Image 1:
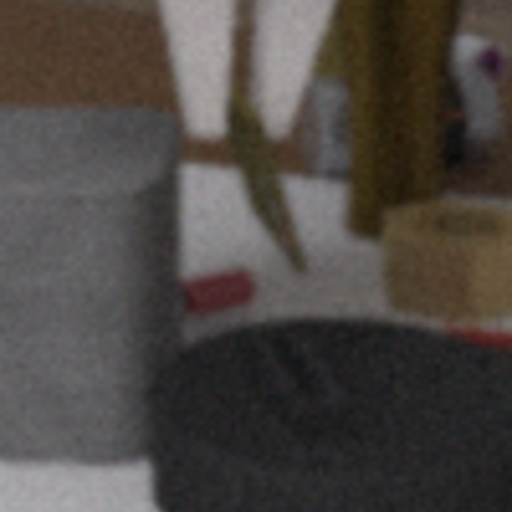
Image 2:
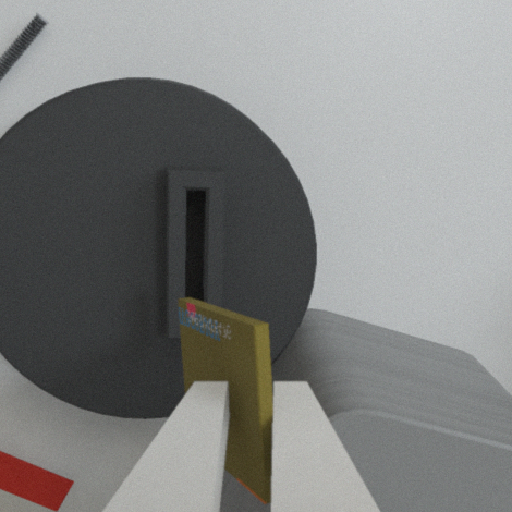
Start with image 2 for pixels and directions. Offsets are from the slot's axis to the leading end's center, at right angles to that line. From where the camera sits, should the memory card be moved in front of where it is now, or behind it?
in front
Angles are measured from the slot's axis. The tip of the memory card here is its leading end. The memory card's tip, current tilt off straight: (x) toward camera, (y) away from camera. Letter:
y
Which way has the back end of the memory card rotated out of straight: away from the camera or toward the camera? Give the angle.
Toward the camera, 11°
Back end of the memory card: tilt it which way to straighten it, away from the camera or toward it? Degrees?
Away from the camera, 11°
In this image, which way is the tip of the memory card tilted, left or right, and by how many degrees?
Left, 19 degrees
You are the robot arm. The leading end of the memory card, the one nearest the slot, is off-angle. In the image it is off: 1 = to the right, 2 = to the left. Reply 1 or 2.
2
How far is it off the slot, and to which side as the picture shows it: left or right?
1 mm to the left
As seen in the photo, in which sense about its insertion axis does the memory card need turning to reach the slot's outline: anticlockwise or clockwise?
clockwise
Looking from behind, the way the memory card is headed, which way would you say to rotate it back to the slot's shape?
Clockwise.
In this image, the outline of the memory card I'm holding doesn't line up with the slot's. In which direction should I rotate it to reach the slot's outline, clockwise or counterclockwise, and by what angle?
Clockwise, 3°.
